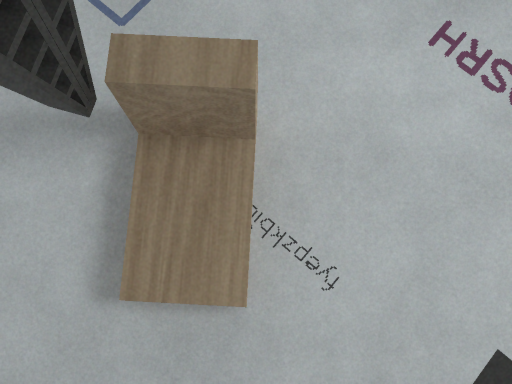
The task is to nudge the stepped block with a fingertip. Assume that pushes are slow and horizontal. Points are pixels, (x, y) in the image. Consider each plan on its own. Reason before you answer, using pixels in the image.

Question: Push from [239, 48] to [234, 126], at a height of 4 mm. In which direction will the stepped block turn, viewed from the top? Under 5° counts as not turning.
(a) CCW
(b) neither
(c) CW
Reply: Center of mass: [192, 151]
Looking along the push, its line passes 14 mm left of the center of mass.
Pushing on the left turns it clockwise.
Answer: c

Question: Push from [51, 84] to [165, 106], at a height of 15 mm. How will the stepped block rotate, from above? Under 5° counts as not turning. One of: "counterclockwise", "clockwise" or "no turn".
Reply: Center of mass: [192, 151]
Looking along the push, its line passes 17 mm left of the center of mass.
Pushing on the left turns it clockwise.
Answer: clockwise
